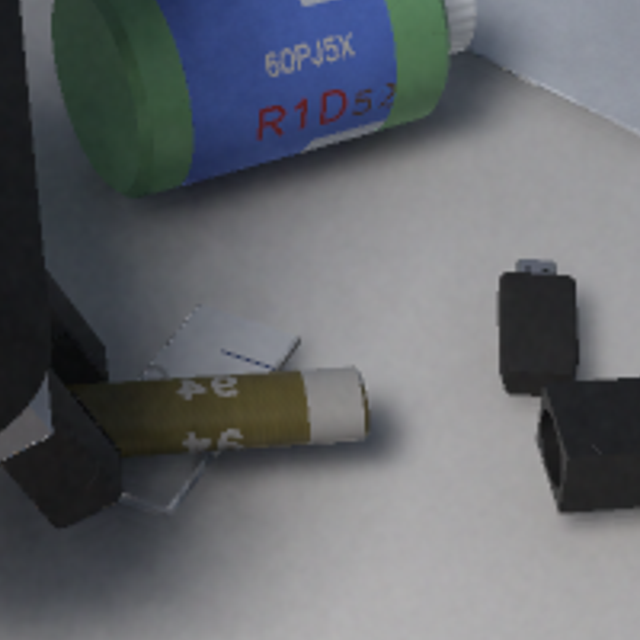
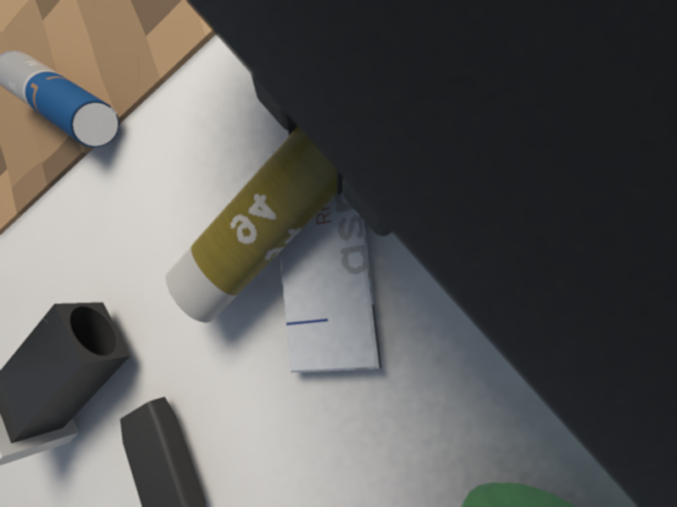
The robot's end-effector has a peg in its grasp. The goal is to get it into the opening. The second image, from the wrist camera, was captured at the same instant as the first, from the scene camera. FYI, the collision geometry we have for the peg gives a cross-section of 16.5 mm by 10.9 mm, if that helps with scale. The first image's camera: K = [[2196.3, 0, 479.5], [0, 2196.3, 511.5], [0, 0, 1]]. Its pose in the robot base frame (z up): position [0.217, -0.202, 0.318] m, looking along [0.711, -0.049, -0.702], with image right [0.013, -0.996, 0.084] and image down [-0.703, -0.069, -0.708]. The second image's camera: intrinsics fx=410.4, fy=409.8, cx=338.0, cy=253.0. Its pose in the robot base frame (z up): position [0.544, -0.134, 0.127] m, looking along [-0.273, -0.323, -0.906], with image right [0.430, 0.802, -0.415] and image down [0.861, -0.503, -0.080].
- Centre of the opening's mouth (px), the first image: (551, 448)
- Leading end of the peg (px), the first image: (363, 402)
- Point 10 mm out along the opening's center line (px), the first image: (496, 452)
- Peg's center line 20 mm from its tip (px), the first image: (252, 410)
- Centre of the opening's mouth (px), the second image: (93, 330)
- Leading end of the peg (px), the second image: (187, 298)
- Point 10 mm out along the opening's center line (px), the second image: (113, 306)
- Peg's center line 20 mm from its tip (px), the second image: (240, 241)
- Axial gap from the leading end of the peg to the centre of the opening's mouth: 31.6 mm
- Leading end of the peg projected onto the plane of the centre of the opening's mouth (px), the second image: (114, 376)
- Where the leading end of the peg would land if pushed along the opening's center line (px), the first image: (534, 390)
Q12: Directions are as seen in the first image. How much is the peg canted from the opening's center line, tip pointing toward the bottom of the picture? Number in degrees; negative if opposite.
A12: 0.0
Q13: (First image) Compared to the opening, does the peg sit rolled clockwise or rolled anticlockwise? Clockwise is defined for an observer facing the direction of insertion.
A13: Anticlockwise
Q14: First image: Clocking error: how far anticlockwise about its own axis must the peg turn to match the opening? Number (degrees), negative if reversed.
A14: -3.9
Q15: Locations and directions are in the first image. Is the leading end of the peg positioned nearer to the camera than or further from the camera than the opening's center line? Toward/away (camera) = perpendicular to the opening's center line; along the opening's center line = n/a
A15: Further
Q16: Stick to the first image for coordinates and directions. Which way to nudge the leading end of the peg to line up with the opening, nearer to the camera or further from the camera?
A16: Nearer
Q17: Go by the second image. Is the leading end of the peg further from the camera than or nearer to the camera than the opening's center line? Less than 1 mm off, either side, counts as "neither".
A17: Nearer
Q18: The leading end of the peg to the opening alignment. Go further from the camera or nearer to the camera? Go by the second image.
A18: Further
